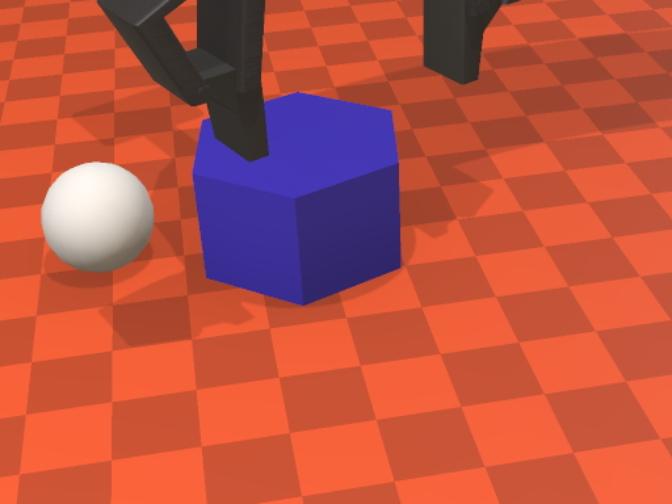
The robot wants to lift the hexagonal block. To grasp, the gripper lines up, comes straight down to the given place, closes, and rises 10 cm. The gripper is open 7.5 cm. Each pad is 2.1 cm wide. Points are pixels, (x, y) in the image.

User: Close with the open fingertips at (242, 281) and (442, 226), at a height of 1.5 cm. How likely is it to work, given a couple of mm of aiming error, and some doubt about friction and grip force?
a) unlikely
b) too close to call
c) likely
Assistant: b
